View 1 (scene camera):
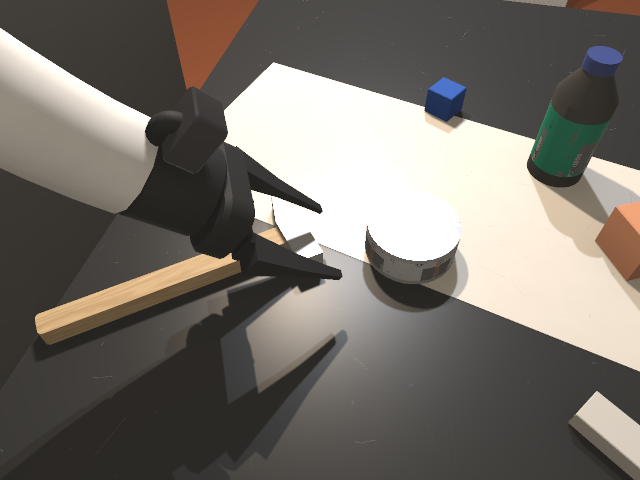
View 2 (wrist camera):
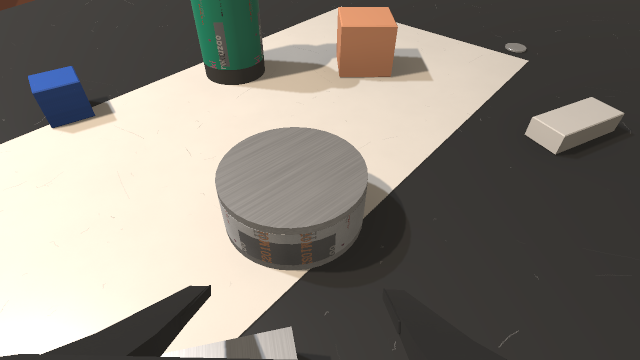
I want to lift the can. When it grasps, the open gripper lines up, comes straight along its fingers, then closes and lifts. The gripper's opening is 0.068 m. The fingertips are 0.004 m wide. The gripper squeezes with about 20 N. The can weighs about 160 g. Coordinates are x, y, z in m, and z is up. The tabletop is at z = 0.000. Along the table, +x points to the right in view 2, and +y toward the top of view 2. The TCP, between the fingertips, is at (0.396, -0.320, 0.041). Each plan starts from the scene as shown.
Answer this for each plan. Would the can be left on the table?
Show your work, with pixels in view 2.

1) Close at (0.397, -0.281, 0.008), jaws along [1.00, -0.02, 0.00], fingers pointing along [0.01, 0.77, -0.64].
Open fingertips: (239, 258) and (367, 261)
Their height above the table: 0.008 m
Way in: clear.
The fingers overlap it by 0.003 m from their tips.
They only catch its edge, so the first finger pushes it aside.
Answer: Yes.

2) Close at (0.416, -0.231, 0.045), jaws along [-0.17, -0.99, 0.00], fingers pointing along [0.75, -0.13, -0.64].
Open fingertips: (329, 189) and (346, 115)
Their height above the table: 0.045 m
Way in: clear.
Between the pads: nothing. They close 0.010 m to the side of it.
Answer: Yes.
